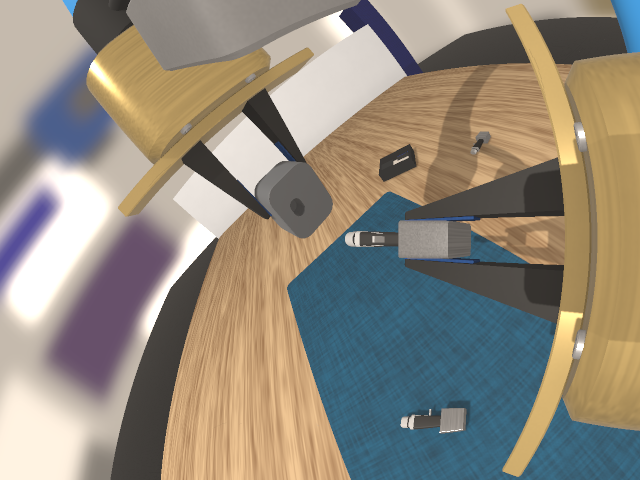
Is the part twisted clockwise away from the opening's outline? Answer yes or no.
No
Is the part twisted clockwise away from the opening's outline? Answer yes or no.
No
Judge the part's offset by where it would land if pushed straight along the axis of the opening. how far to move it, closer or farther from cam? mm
closer, 11 mm
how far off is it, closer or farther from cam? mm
farther, 11 mm
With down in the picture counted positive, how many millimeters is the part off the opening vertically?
4 mm
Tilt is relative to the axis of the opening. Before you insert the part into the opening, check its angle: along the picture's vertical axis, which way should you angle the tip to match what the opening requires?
Up
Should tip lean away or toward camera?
toward
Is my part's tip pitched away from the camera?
Yes.
